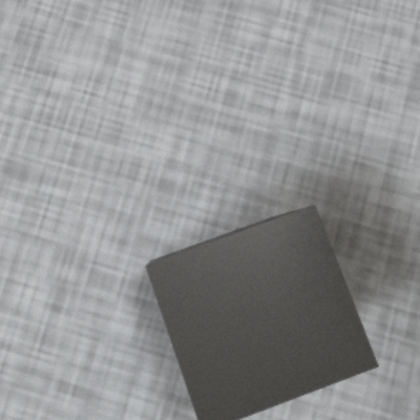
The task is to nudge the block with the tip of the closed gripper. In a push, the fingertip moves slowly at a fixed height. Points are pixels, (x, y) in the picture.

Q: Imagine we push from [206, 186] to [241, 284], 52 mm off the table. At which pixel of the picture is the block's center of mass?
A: [245, 304]

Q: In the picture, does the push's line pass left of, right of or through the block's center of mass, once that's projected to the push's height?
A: Through it

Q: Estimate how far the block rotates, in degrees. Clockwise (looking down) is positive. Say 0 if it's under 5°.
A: 0
